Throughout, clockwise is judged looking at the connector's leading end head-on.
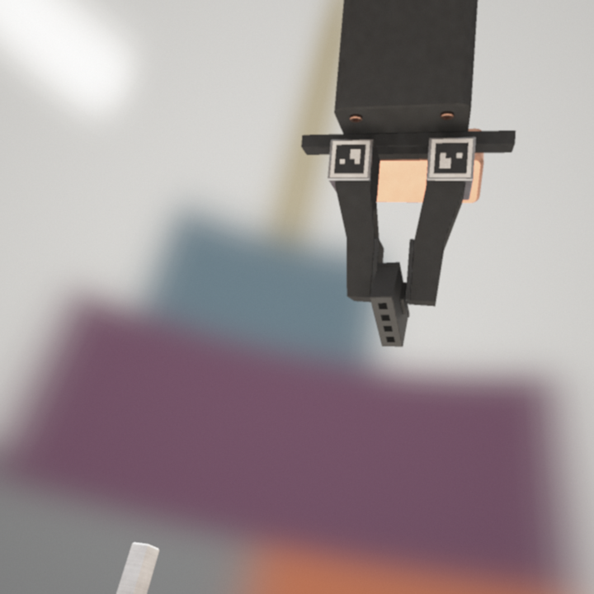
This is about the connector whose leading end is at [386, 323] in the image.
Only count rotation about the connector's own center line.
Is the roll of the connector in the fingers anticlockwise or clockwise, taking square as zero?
Anticlockwise
